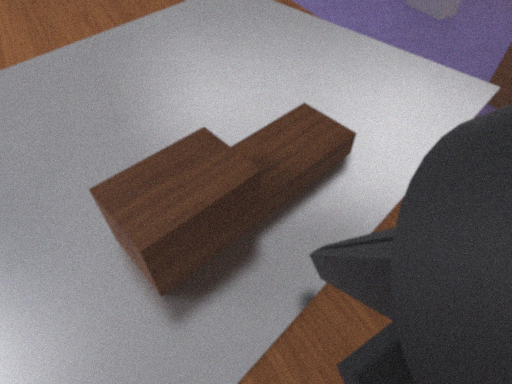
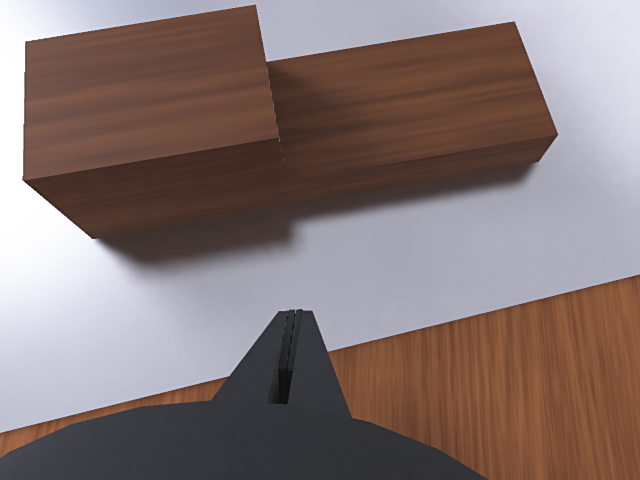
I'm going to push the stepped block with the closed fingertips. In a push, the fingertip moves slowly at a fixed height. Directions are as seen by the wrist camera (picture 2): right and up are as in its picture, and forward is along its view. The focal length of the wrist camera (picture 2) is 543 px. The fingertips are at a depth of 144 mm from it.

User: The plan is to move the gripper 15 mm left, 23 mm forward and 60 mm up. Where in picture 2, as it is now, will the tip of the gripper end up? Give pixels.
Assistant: [252, 121]

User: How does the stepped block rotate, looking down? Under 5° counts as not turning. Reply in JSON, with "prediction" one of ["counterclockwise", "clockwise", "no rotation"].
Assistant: {"prediction": "no rotation"}
